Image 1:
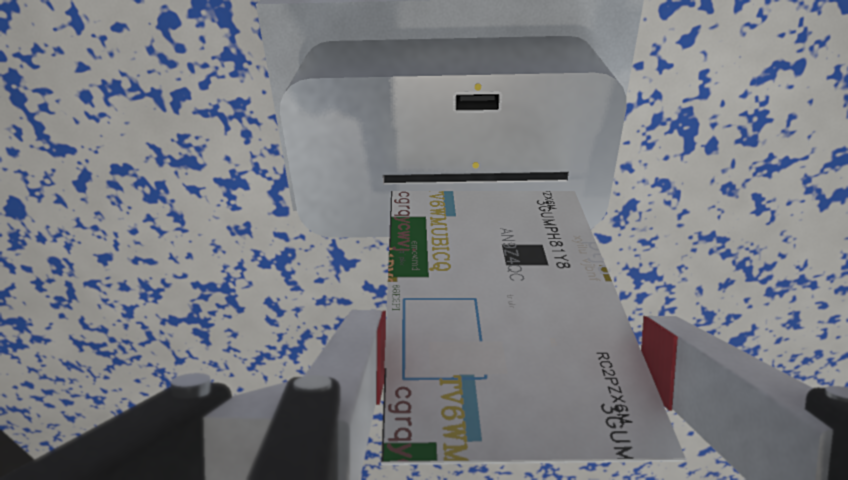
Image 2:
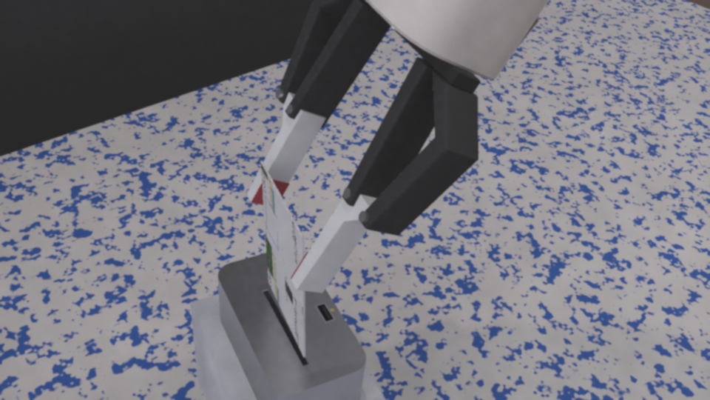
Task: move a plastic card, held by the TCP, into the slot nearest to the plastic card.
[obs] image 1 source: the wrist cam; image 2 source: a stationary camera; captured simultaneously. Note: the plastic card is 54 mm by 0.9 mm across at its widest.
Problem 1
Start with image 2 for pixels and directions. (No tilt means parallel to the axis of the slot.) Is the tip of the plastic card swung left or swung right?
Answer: It's swung right.

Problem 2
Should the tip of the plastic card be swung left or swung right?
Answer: It should be swung left.

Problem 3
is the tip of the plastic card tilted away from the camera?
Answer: yes

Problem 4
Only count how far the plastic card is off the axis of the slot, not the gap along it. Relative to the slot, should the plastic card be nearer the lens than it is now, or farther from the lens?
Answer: Farther

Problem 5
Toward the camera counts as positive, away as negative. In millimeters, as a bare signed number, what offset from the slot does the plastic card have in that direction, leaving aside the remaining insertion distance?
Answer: 1.7

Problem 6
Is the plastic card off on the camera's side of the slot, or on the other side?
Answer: the camera's side

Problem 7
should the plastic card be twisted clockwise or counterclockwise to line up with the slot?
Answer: counterclockwise

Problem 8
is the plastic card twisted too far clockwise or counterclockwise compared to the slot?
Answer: clockwise

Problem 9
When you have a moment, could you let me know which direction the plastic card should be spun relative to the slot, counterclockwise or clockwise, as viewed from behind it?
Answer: Counterclockwise

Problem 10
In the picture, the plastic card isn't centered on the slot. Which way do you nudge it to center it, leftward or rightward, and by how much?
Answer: Leftward, 0.6 mm

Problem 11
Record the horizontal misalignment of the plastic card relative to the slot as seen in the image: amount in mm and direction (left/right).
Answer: 0.6 mm right

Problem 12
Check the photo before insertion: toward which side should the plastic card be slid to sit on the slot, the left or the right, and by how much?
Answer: The left, 0.6 mm
